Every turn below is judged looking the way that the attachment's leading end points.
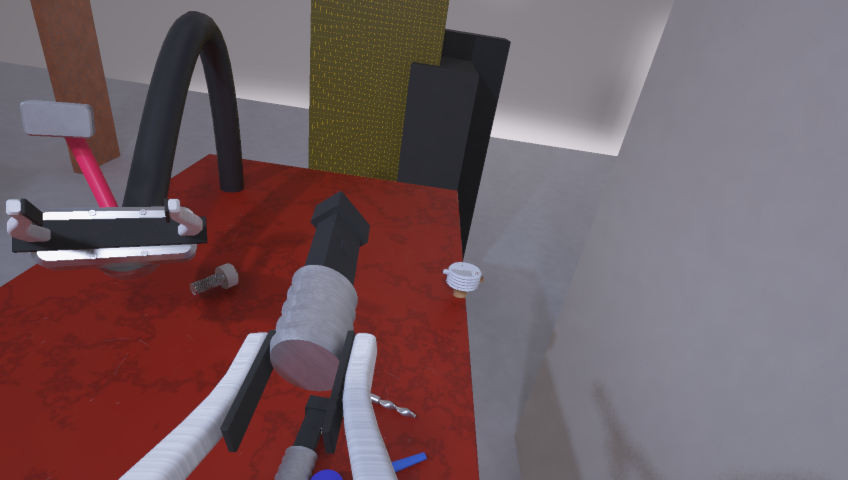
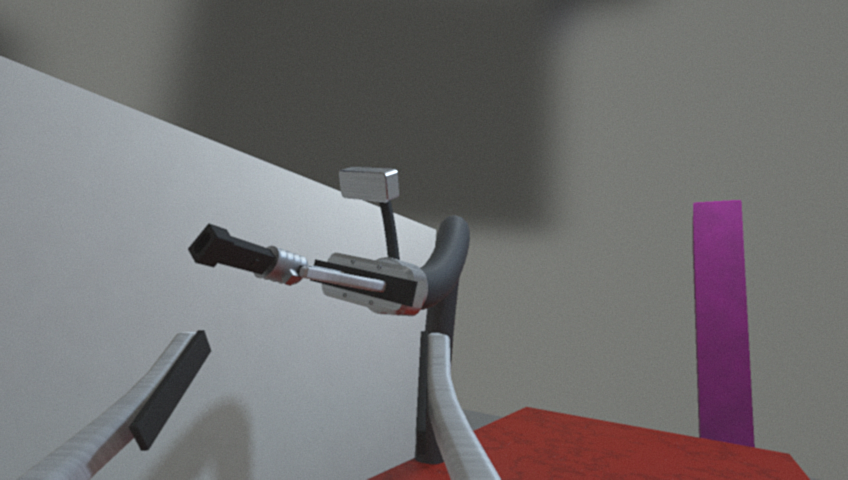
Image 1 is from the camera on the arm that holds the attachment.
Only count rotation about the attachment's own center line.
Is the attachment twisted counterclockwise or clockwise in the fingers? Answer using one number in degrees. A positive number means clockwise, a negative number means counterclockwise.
-31
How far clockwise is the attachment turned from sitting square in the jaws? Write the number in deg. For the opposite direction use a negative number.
-31
